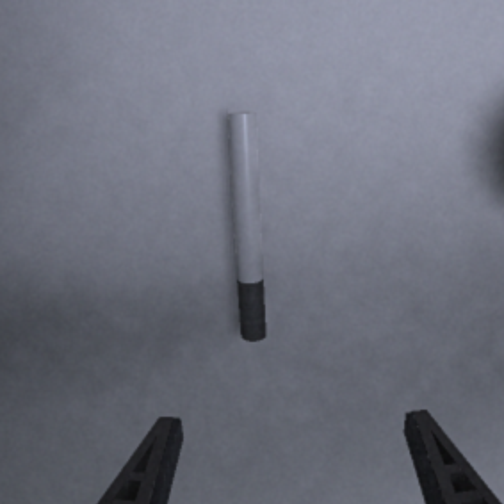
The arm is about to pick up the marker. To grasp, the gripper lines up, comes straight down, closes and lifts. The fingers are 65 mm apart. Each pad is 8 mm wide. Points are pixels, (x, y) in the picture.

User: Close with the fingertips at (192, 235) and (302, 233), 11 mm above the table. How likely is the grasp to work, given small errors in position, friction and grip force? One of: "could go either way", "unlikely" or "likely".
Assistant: could go either way
